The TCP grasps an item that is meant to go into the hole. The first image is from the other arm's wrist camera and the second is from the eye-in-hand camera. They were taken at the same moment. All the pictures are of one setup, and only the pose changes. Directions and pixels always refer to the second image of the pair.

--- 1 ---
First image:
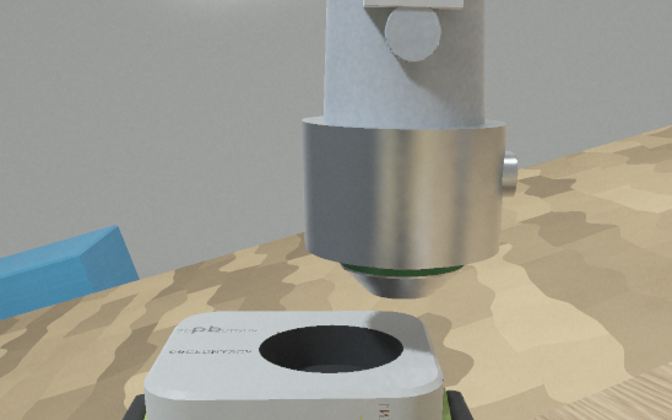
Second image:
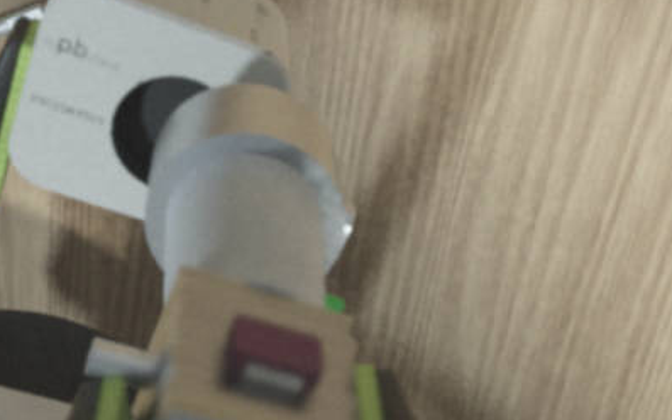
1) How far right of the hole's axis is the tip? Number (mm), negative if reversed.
11.3

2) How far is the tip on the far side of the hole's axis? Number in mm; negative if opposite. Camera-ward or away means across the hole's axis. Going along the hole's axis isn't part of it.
-1.8

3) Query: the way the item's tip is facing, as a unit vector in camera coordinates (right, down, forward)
[-0.11, -0.58, 0.81]

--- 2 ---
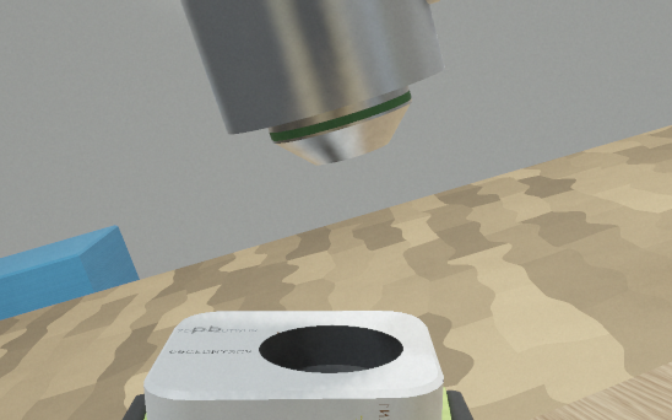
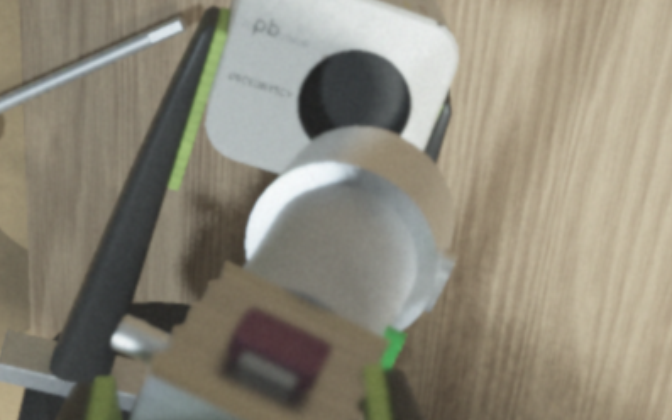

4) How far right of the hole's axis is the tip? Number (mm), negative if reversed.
0.3

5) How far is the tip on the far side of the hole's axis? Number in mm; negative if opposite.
5.3

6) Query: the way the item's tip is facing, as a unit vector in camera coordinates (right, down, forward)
[0.18, -0.47, 0.86]
